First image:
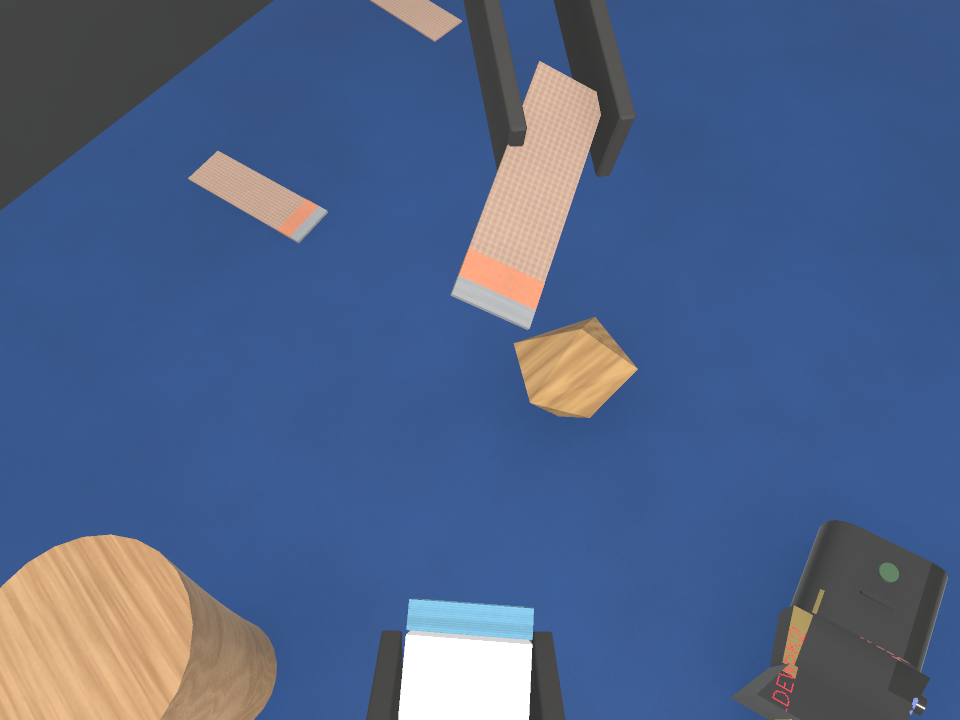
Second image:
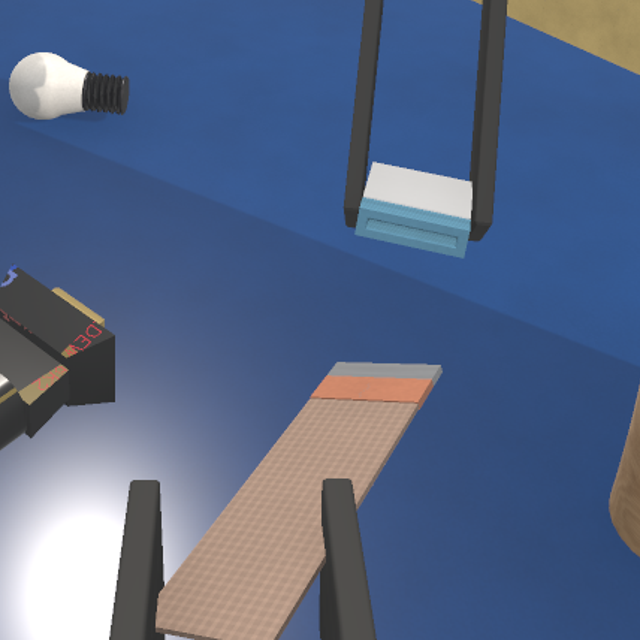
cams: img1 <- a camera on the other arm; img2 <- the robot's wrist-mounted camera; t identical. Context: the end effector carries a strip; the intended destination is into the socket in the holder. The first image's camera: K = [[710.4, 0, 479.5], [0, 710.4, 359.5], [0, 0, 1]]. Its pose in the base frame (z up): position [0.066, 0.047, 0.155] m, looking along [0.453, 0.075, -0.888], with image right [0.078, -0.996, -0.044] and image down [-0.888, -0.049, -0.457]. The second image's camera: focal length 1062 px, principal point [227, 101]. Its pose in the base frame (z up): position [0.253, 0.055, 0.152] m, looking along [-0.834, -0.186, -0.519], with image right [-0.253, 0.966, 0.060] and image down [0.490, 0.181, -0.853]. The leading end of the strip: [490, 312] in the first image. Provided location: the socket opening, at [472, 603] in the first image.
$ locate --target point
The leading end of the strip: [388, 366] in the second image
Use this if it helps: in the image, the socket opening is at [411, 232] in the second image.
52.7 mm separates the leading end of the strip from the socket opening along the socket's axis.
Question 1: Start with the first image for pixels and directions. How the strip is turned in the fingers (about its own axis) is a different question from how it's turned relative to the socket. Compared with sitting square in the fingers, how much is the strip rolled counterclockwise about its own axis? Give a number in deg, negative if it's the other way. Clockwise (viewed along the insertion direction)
15
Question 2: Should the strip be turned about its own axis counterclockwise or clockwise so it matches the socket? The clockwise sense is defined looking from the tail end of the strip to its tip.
clockwise
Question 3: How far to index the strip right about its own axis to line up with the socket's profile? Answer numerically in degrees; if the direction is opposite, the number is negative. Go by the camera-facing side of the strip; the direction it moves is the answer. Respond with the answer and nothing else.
-23
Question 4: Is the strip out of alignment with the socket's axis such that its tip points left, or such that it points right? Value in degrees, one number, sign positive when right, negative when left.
-15
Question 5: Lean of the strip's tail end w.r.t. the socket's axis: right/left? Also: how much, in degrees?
15 degrees right
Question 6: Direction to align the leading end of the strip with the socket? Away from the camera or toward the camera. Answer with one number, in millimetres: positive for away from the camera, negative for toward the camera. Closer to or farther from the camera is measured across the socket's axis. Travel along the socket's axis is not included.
4.2
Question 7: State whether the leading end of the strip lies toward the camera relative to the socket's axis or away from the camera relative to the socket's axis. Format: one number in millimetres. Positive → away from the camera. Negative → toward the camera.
-4.2
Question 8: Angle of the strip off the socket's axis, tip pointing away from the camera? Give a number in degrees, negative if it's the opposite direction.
-1
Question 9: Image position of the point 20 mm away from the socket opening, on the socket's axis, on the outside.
[480, 487]
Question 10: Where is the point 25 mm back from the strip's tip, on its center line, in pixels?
[529, 201]
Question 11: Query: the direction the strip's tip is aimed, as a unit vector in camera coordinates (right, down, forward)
[-0.32, 0.90, -0.29]
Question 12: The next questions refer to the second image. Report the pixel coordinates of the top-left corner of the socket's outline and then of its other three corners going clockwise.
[368, 218], [457, 237], [455, 247], [366, 227]
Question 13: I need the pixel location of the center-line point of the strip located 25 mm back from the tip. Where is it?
[319, 465]
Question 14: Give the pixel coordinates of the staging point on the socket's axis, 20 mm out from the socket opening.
[402, 283]
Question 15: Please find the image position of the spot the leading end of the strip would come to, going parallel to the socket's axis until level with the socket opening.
[415, 213]
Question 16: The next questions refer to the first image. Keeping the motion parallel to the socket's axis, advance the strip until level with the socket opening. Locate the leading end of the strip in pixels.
[470, 603]
